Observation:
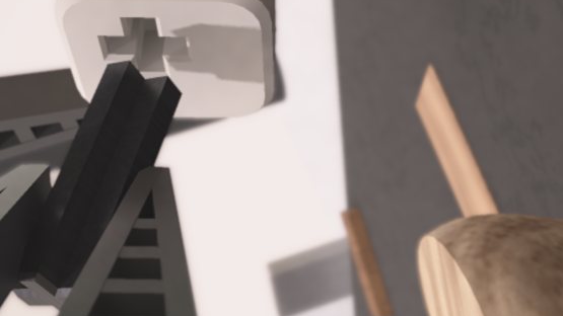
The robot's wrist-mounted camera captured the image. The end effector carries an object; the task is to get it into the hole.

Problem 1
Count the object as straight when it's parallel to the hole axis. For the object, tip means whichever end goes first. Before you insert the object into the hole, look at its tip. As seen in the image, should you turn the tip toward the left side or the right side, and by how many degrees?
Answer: The left side, 11.7 degrees
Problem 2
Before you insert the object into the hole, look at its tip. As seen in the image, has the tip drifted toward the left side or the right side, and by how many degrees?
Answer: The right side, 11.7 degrees
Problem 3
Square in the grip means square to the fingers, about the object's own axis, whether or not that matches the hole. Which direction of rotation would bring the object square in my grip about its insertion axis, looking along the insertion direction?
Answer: Clockwise
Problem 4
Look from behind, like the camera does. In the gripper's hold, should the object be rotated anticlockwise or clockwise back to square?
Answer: It should be rotated clockwise by 25.7 degrees.
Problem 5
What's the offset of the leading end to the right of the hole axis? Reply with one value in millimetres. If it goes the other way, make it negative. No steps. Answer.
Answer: 0.4
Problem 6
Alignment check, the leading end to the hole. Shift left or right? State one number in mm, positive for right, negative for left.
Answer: -0.4
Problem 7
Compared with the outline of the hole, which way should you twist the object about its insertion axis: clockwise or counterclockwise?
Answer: Twist it clockwise.
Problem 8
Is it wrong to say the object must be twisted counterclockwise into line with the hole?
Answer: Yes
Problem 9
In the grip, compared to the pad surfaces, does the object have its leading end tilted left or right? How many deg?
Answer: 12.0° right
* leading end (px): (143, 85)
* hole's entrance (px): (146, 49)
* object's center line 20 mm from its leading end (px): (100, 188)
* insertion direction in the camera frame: [0.01, -0.85, 0.53]
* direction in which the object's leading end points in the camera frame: [0.22, -0.83, 0.52]
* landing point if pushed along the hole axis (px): (148, 48)
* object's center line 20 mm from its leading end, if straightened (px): (128, 190)
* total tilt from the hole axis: 12.0°
